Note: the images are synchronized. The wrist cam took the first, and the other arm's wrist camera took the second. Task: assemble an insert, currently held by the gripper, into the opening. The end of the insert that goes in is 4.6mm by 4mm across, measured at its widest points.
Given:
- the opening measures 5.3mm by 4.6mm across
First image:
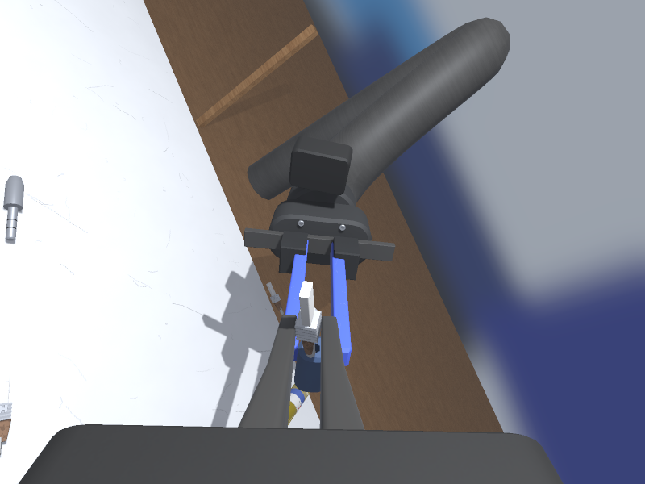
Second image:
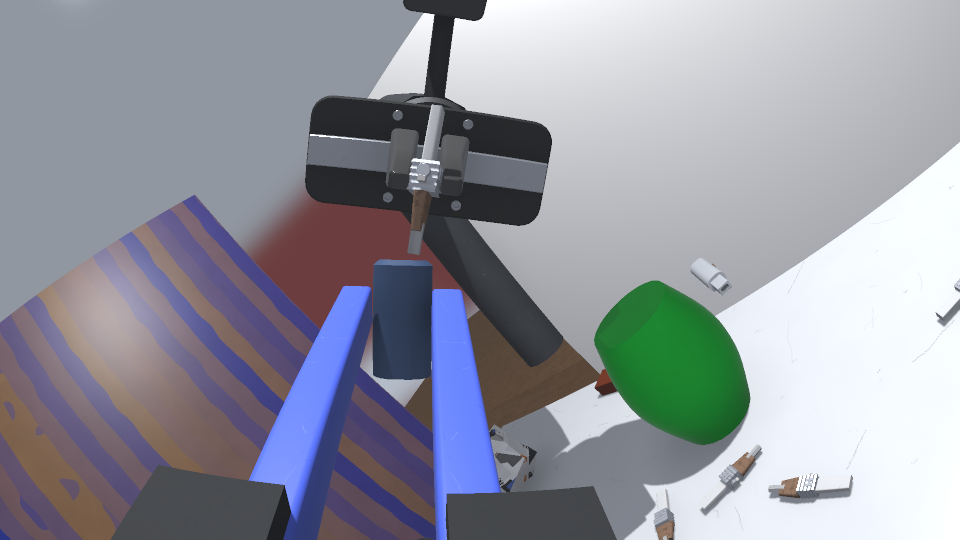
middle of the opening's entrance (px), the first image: [315, 348]
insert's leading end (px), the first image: [311, 354]
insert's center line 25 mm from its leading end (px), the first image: [308, 326]
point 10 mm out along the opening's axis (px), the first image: [317, 337]
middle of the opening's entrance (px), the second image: [406, 260]
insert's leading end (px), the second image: [413, 254]
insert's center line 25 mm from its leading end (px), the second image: [425, 181]
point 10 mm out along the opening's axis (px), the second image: [407, 229]
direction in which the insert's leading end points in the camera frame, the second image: [-0.15, 0.99, -0.01]
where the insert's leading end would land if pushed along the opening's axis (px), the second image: [413, 260]
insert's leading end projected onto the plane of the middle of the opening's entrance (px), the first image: [310, 356]
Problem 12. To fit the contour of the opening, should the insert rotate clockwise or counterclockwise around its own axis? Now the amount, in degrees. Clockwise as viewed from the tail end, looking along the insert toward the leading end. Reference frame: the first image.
Unclear from this view: somewhere between 5 deg counterclockwise and 33 deg counterclockwise. A closer look or another angle would help.
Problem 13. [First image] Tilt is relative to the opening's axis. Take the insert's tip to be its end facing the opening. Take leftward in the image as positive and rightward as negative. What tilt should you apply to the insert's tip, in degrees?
7°
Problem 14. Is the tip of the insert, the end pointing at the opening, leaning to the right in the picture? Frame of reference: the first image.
Yes
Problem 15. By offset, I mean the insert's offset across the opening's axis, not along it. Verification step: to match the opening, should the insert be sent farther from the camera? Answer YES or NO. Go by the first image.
YES
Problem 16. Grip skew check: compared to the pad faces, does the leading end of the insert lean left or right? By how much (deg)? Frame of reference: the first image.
2 deg right
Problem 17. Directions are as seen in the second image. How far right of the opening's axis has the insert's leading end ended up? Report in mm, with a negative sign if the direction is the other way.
2.2
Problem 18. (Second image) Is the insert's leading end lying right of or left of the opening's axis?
right
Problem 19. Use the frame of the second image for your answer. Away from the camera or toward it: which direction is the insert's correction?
Toward the camera.
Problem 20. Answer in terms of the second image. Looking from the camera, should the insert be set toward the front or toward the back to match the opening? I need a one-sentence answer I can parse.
It should be set toward the front.
